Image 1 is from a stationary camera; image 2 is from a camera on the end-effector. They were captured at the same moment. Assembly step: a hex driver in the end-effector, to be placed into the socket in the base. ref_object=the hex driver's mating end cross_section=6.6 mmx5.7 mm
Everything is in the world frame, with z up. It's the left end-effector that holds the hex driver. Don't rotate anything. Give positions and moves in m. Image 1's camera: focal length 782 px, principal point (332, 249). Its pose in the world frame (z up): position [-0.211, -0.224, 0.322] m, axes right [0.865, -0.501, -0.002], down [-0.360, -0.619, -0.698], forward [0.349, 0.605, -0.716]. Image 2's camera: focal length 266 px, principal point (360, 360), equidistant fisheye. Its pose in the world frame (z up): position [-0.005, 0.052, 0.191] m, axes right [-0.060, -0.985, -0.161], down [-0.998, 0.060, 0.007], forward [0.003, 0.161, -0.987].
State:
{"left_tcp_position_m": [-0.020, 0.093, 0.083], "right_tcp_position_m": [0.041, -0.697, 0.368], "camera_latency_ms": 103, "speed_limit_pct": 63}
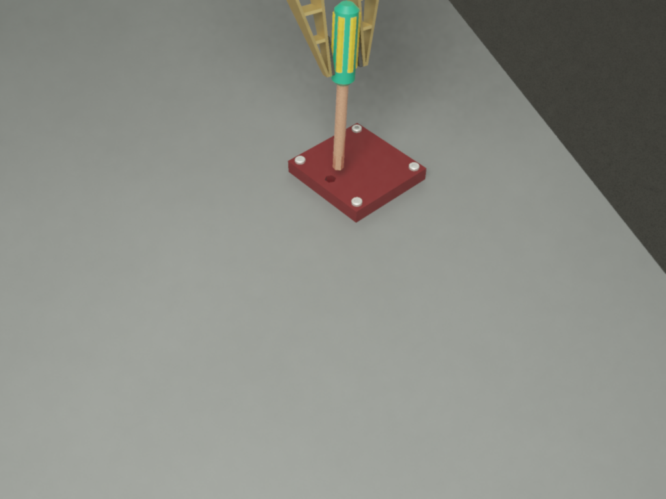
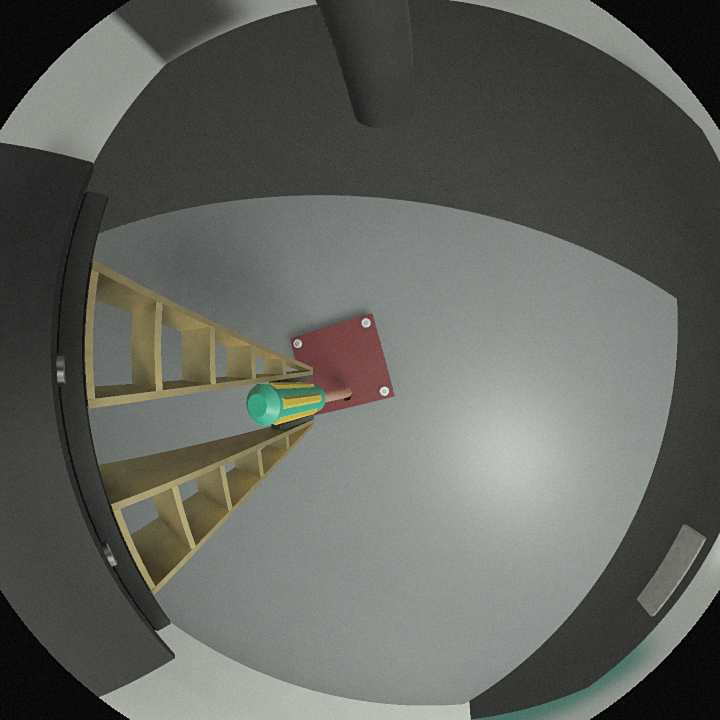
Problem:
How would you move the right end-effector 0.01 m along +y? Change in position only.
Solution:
[0.000, 0.010, 0.000]
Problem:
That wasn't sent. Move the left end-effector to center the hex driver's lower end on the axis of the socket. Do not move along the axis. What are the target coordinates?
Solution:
[-0.024, 0.096, 0.083]
